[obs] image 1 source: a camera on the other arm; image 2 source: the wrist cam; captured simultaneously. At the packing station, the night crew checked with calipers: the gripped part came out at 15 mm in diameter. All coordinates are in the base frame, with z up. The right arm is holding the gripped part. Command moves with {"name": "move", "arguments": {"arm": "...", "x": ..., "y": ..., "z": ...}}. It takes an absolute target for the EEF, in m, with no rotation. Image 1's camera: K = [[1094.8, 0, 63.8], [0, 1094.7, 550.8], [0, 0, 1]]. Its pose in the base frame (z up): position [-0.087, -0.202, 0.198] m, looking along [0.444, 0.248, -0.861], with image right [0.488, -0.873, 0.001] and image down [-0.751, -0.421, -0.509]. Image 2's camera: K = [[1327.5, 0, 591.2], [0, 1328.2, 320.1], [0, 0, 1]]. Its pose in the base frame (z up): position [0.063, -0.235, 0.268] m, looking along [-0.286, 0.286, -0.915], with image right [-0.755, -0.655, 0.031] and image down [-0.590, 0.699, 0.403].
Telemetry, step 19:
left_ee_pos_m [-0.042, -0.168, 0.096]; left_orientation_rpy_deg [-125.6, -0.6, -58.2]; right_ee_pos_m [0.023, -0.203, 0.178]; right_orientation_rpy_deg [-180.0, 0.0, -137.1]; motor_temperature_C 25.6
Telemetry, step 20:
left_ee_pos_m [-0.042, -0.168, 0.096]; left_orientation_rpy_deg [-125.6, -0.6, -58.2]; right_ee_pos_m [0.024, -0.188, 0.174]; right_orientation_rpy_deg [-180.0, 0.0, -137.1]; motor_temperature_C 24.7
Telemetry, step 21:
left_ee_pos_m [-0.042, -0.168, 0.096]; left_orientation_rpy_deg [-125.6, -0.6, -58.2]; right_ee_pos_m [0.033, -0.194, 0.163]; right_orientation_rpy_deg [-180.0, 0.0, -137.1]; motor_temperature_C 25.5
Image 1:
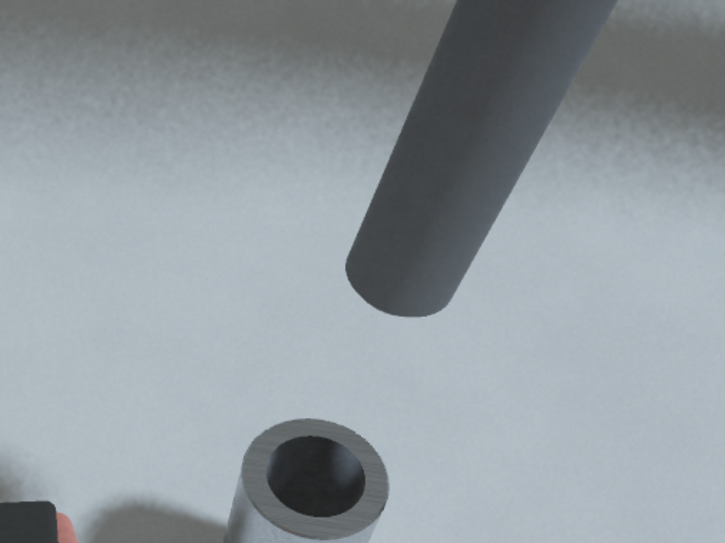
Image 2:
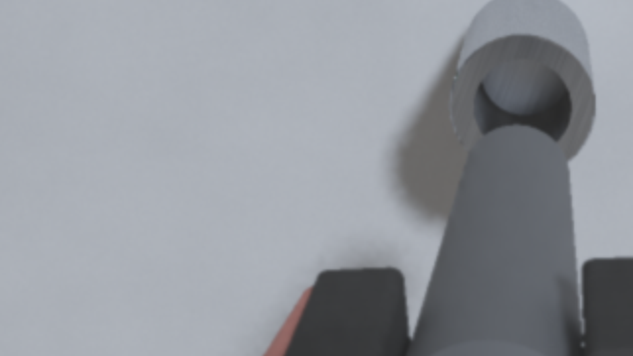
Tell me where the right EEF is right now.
[0.033, -0.194, 0.163]
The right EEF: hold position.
{"name": "move", "arguments": {"arm": "right", "x": 0.033, "y": -0.194, "z": 0.163}}
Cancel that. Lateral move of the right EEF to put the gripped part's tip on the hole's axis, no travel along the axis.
{"name": "move", "arguments": {"arm": "right", "x": 0.032, "y": -0.192, "z": 0.163}}
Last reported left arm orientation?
[-125.6, -0.6, -58.2]
